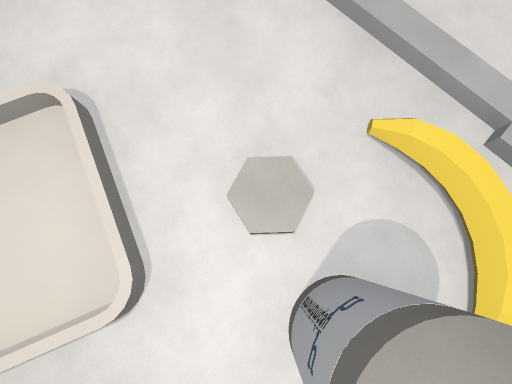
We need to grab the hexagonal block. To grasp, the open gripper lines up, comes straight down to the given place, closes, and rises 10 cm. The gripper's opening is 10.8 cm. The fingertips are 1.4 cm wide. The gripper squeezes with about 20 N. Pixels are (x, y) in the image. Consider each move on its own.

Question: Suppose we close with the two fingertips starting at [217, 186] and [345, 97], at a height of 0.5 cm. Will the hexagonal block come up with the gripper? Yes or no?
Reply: No

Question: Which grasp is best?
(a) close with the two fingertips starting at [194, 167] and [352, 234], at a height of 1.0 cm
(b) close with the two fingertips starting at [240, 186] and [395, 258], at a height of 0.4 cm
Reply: (a)

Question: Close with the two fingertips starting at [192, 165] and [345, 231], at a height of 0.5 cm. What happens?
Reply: It's held firmly, and lifts cleanly.

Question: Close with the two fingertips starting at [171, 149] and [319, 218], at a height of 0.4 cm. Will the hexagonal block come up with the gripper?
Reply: Yes.

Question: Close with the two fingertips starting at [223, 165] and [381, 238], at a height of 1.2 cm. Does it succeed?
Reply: Yes

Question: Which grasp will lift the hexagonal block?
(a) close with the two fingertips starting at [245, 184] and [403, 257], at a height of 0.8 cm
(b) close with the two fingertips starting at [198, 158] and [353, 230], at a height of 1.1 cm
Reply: (b)

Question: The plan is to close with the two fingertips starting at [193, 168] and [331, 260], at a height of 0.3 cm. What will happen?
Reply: A finger hits the bottle on the way in.

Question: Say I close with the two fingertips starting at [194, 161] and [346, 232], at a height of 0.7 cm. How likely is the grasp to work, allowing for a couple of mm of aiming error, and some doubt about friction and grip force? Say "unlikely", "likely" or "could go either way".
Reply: likely
